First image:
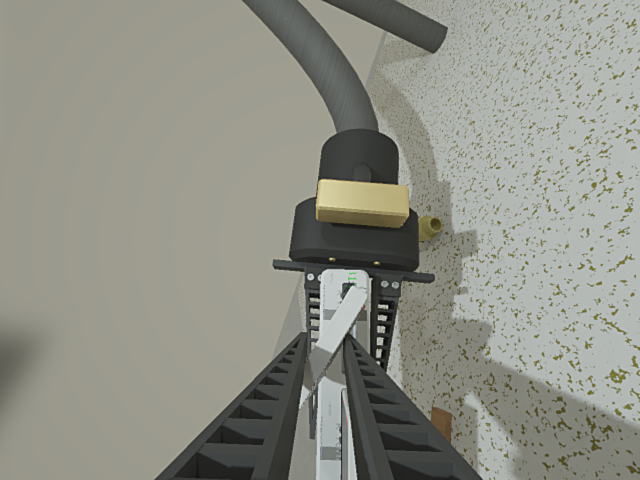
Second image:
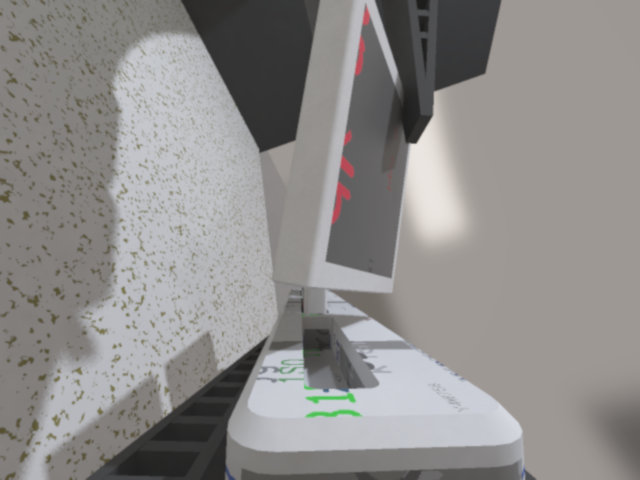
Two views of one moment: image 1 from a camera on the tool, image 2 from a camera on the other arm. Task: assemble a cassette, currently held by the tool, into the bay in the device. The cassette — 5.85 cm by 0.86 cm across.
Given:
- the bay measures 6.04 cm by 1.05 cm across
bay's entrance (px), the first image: (349, 327)
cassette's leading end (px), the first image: (339, 336)
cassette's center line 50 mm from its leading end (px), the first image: (329, 344)
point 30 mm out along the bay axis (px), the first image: (353, 329)
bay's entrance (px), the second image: (324, 336)
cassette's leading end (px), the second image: (349, 289)
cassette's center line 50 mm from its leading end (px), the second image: (375, 111)
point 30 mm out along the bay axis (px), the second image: (325, 211)
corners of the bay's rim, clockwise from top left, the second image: (301, 316), (332, 316), (383, 388), (304, 389)
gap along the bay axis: 11 mm
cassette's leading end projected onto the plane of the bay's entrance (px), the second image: (349, 331)
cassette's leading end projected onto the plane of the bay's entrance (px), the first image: (338, 335)
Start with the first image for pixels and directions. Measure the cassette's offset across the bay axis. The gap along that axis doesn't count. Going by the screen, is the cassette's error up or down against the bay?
The error is down on the screen.
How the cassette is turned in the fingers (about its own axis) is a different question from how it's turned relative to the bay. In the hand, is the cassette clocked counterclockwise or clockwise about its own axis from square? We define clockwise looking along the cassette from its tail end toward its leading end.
clockwise
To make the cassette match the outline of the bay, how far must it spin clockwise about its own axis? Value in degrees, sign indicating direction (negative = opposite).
-32
